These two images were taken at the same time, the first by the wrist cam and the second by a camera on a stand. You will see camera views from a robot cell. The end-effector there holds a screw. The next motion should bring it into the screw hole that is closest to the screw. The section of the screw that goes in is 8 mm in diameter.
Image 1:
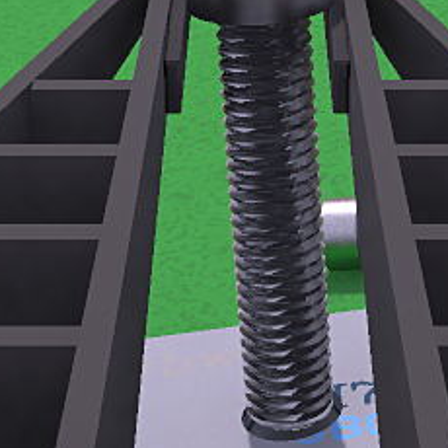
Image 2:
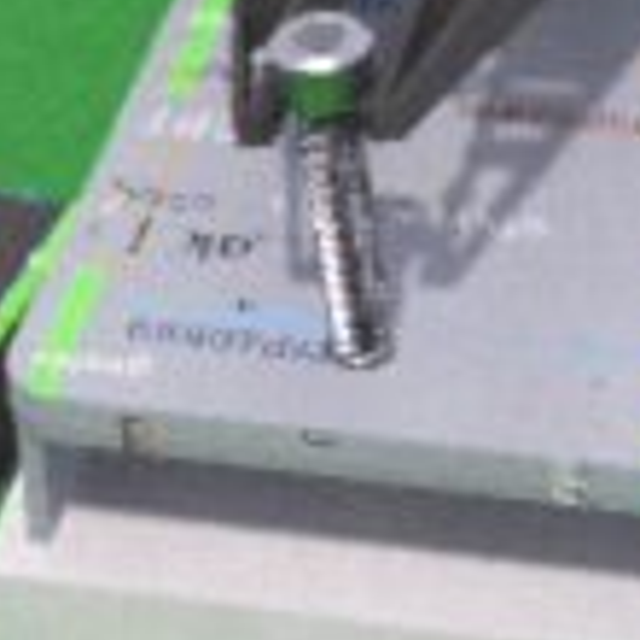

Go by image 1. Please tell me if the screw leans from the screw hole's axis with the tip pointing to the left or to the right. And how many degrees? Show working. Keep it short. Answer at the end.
Tip at [290, 407]
30 mm back along its center line: [267, 90]
If it were straight, that would be at [234, 94]
The difference has a component of 33.7 px to the right
At about 12.05 px/mm, that's 33.7 / 12.05 = 2.8 mm
Its rear end leans asin(2.8 / 30) = 5° that way, so its tip points to the left
Answer: Left, 5°
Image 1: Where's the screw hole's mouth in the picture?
[292, 411]
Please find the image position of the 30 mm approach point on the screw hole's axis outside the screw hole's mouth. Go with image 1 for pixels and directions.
[236, 99]
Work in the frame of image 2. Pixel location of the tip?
[361, 344]
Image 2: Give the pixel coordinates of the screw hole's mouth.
[360, 347]
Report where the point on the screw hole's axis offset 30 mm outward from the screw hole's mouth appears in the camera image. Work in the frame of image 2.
[355, 145]
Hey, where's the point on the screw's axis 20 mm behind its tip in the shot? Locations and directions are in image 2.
[342, 210]
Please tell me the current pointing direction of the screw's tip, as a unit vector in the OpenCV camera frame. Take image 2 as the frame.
[0.11, 0.84, 0.52]
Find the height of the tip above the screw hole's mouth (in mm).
0.5 mm
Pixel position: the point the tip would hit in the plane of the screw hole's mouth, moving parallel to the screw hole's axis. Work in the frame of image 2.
[361, 347]
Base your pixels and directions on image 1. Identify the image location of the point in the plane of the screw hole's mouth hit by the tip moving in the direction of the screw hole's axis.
[290, 412]
